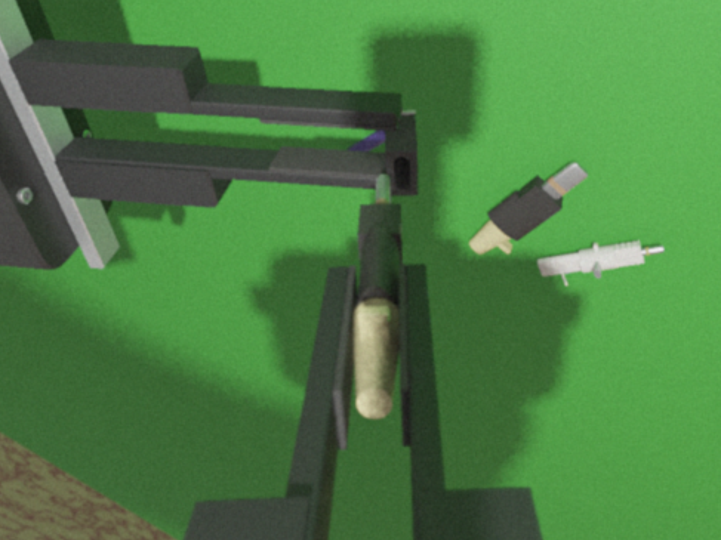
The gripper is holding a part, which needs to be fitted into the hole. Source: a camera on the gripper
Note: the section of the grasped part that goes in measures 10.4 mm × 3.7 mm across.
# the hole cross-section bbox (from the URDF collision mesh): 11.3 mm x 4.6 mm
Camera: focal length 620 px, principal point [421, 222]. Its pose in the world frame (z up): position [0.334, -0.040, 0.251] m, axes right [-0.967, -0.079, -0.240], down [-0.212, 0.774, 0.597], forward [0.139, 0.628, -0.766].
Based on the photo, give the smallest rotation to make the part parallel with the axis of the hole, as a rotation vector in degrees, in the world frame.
[-1, -1, 0]
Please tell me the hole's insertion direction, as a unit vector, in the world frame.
[0.28, 0.00, -0.96]
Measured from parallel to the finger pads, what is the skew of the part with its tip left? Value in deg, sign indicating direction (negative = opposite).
-1
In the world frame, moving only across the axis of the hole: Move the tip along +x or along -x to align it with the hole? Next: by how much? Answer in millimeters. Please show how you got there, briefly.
Move right ≈ 5.1 mm, along [-0.96, -0.06, -0.28]
Move farther from the camera ≈ 0.1 mm, along [-0.06, 1.00, -0.02]
x: 5.1 × -0.96 + 0.1 × -0.06 = -4.9 mm
=> 4.9 mm -x
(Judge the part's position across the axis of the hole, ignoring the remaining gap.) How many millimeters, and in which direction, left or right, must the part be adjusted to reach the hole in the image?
5.1 mm, right
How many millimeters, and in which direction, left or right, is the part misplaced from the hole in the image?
5.1 mm, left
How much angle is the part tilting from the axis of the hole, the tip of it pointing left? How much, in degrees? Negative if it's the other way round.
-1
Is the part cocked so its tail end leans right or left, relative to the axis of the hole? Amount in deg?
1 degree left
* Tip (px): [384, 186]
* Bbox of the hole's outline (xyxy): [393, 158, 410, 190]
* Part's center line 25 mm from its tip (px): [381, 245]
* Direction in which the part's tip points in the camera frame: [-0.02, -0.62, 0.79]
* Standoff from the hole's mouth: 5.8 mm
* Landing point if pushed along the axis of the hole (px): [384, 174]
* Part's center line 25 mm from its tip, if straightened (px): [383, 246]
